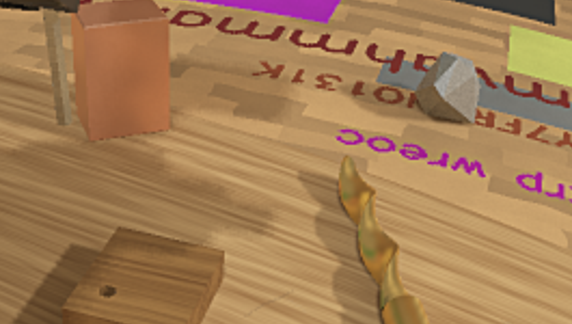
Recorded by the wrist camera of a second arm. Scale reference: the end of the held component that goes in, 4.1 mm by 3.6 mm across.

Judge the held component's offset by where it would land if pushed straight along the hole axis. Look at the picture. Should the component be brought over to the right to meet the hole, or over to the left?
right
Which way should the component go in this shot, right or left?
It should go right.
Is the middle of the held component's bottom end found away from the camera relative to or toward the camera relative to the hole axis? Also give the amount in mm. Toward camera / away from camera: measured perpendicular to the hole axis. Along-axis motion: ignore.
29.8 mm away
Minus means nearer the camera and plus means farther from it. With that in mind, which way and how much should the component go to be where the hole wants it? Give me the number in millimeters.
-29.8 mm
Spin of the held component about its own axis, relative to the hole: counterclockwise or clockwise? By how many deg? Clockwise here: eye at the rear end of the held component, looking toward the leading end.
Hard to tell from this view: somewhere between 30° clockwise and 15° counterclockwise. A closer look or another angle would help.
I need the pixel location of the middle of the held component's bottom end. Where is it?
(64, 122)
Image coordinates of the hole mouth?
(107, 291)
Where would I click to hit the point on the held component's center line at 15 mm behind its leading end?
(57, 68)
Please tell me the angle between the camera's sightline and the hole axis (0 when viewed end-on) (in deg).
50
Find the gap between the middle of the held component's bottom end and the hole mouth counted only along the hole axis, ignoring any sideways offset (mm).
29.4
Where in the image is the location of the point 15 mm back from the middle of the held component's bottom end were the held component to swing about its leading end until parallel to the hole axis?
(61, 67)
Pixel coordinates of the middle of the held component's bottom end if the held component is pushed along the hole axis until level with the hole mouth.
(71, 221)
